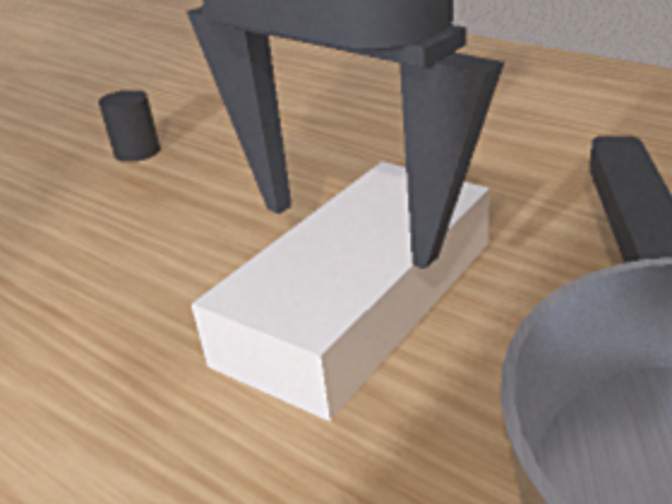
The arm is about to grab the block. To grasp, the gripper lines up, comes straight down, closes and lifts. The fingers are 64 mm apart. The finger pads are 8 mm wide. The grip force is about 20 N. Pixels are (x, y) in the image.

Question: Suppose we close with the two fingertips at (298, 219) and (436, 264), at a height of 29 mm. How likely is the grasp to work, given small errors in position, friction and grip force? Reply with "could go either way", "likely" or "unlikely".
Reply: could go either way
